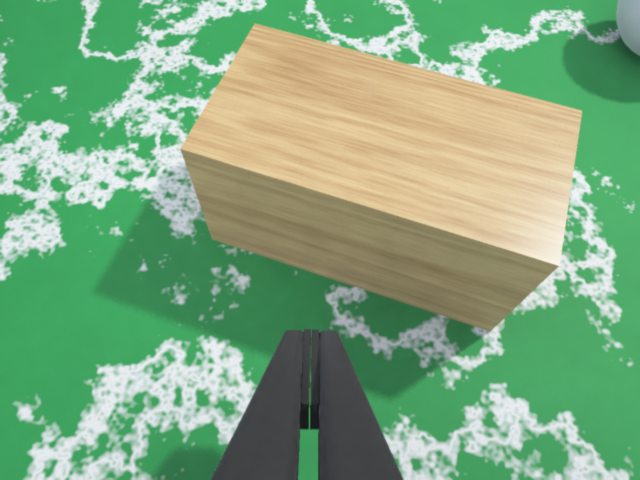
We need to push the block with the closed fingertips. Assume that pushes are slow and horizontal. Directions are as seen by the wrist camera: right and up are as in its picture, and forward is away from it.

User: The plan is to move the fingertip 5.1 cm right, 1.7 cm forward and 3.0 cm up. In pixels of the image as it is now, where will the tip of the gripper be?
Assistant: [493, 220]

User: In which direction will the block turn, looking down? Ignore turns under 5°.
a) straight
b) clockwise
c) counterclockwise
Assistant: c

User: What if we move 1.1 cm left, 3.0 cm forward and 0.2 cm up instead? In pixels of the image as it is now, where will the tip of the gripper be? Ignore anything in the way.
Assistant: [277, 313]

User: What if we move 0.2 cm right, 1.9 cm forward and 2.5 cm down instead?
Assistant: [319, 414]
